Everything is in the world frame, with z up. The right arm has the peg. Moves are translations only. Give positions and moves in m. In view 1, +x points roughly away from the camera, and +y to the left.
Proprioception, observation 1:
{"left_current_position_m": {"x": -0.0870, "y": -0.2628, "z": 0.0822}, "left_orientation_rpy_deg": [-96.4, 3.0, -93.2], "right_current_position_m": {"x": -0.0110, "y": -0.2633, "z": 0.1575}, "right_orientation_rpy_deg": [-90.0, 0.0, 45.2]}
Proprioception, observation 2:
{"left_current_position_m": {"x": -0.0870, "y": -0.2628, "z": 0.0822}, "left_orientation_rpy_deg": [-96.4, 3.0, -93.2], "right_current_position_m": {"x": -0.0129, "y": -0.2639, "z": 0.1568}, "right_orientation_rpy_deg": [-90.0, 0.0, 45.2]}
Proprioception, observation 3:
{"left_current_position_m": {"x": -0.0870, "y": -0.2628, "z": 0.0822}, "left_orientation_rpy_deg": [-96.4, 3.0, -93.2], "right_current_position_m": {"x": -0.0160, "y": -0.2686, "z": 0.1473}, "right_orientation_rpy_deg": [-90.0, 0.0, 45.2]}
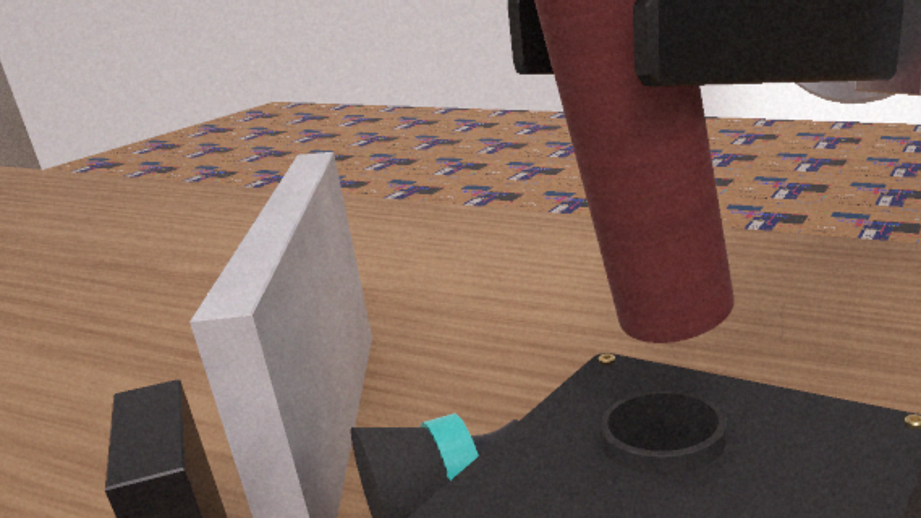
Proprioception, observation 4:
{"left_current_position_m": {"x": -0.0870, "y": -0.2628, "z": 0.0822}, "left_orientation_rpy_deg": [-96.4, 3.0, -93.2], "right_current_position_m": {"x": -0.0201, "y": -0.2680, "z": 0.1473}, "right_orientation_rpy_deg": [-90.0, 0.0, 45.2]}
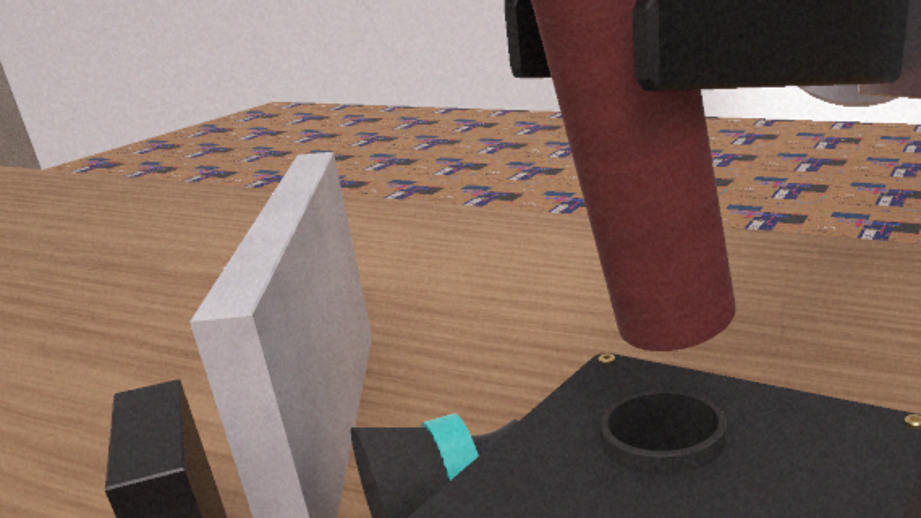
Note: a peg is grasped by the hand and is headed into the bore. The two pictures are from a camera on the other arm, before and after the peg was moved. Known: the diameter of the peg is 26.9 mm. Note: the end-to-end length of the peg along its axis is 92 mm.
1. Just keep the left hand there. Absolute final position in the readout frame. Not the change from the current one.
{"x": -0.0870, "y": -0.2628, "z": 0.0822}
